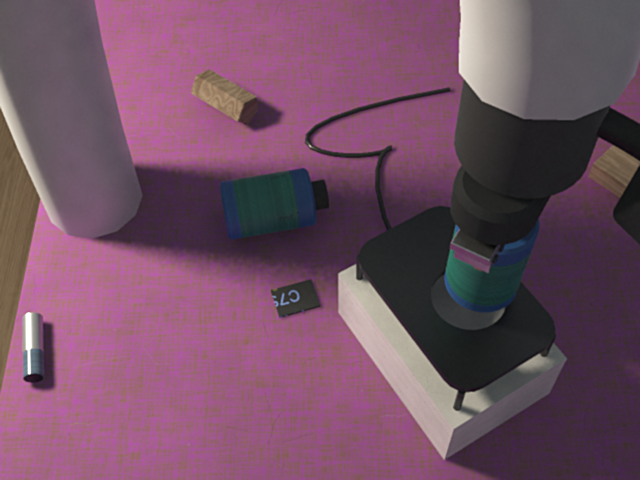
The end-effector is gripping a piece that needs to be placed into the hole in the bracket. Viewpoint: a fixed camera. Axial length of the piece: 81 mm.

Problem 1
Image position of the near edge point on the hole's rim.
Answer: (460, 328)
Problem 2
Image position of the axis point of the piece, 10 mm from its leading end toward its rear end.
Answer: (483, 274)
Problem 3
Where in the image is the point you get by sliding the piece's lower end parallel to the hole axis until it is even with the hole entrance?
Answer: (478, 289)
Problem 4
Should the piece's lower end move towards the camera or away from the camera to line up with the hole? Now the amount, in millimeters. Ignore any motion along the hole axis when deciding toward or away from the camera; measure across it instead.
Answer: towards, 7.2 mm
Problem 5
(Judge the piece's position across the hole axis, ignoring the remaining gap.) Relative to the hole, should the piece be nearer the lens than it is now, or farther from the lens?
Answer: Nearer
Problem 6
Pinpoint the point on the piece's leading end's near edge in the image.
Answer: (473, 309)
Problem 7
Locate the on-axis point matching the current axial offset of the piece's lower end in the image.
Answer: (470, 289)
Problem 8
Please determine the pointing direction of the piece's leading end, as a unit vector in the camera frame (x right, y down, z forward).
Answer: [0.00, 0.57, 0.83]
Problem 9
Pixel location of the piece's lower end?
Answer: (480, 282)
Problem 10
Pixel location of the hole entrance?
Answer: (468, 296)
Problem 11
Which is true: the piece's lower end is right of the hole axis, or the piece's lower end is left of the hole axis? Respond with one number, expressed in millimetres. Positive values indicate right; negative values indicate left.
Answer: 5.1
